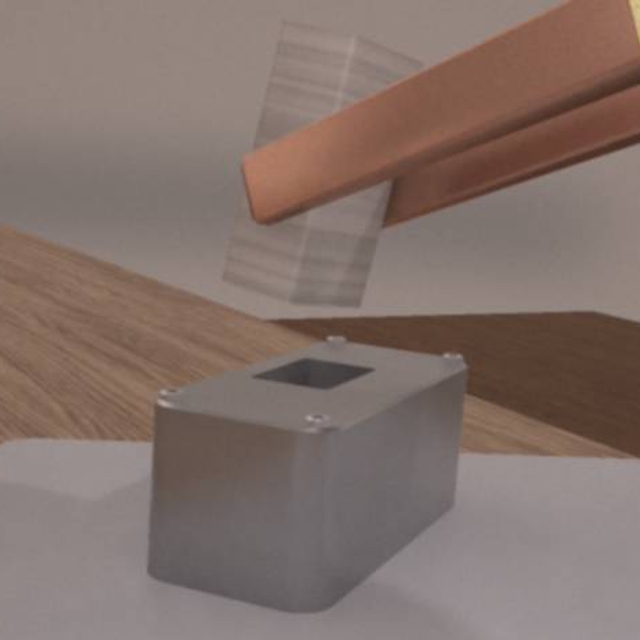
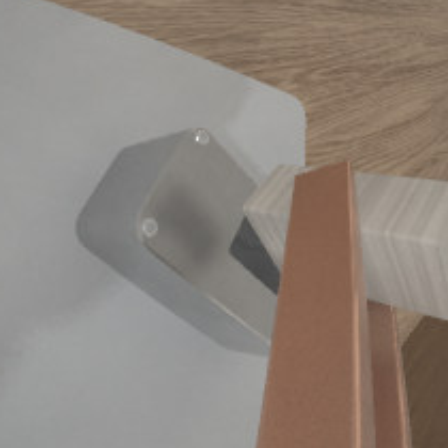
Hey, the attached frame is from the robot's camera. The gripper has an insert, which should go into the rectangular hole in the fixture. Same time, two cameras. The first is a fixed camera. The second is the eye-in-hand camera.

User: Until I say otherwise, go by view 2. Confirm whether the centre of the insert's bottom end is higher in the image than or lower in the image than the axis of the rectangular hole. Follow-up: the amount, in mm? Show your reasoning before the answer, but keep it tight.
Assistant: Leading end at (281, 222), rectangular hole at (265, 251)
Gap along the axis ≈ 23.8 mm
Pushed straight in, it lands at (231, 224)
Its miss has a component of 28.1 px up in the image
Scale that way ≈ 2.63 px/mm
Offset = 28.1 / 2.63 = 10.7 mm
Answer: 10.7 mm higher
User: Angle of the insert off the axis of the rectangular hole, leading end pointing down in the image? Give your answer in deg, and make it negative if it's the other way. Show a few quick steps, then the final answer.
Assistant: Leading end at (281, 222)
50 mm back along its center line: (417, 247)
If it were straight, that would be at (420, 215)
The difference has a component of 32.2 px down in the image
At about 3.63 px/mm, that's 32.2 / 3.63 = 8.9 mm
Its rear end leans asin(8.9 / 50) = 10° that way, so its leading end points up in the image
Answer: -10
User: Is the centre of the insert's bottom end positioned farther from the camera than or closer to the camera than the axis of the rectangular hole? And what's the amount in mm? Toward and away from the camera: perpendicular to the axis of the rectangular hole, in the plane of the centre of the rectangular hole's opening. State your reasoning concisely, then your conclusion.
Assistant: View 2: leading end at (281, 222), rectangular hole at (265, 251)
View 1: leading end at (292, 295), rectangular hole at (315, 373)
Let g be the gap along the axis, d the offset away from view 2's camera, and s the offset downward in view 2
s ≈ -10.7 mm
In view 2 it looks 5.3 mm out along the axis: 0.75 g + 0.66 d + 0.02 s = 5.3
In view 1 it looks 19.2 mm out along the axis: 0.98 g + 0.2 d + 0.04 s = 19.2
Solving: g = 23.9 mm, d = -18.8 mm
Answer: 18.8 mm closer
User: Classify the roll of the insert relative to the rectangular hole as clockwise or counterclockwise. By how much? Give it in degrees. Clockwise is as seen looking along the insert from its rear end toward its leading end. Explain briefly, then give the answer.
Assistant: Across its leading end, its midline runs from (263, 245) to (298, 200)
Matched to the rectangular hole, that would run from (266, 248) to (296, 196)
So it's rolled about 10° clockwise
Answer: 10 degrees clockwise
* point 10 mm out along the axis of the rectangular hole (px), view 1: (318, 336)
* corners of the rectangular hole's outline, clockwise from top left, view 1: (248, 377), (305, 357), (378, 369), (327, 390)
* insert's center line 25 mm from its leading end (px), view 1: (317, 197)
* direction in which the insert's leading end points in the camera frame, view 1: [-0.25, 0.95, 0.17]
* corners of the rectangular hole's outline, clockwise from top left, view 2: (251, 202), (298, 251), (279, 298), (227, 251)
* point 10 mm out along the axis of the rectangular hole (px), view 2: (285, 252)
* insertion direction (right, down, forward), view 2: [-0.77, 0.05, 0.64]
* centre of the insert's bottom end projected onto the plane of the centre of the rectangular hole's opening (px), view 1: (286, 387)
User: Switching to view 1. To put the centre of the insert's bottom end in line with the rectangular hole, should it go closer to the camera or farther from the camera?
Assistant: farther
